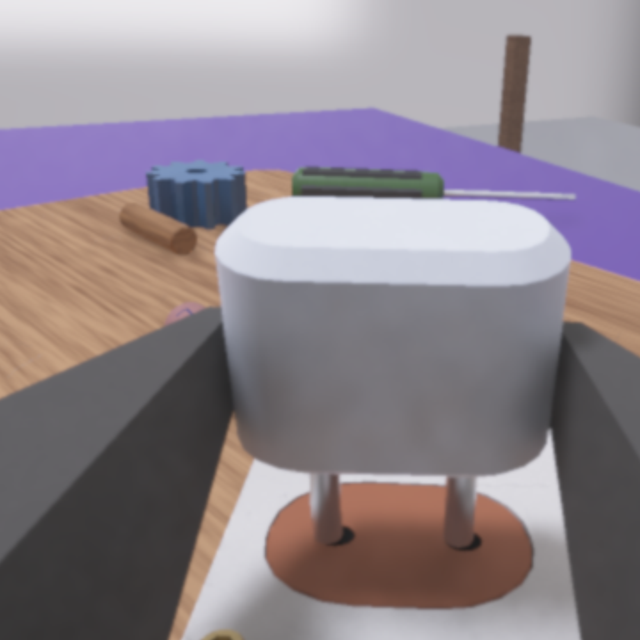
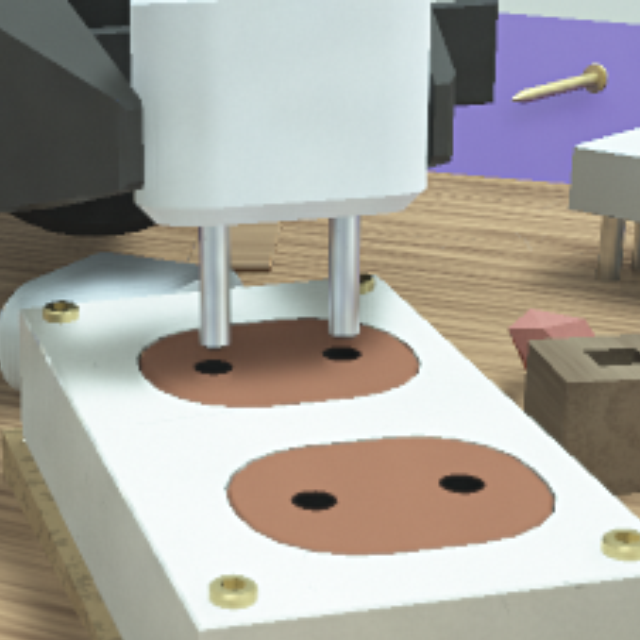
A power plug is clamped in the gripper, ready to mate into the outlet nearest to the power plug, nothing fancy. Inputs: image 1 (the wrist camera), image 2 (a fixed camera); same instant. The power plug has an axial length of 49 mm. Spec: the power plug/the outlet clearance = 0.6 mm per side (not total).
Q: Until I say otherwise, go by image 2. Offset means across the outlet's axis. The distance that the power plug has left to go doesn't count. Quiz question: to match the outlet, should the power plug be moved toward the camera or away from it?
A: Toward it
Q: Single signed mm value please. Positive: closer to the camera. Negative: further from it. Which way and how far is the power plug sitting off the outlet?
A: -2.7
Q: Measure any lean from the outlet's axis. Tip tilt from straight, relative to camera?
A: 11° toward the camera.
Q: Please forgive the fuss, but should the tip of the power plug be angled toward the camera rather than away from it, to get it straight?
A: No
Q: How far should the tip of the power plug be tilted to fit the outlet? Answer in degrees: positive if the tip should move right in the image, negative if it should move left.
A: -2°
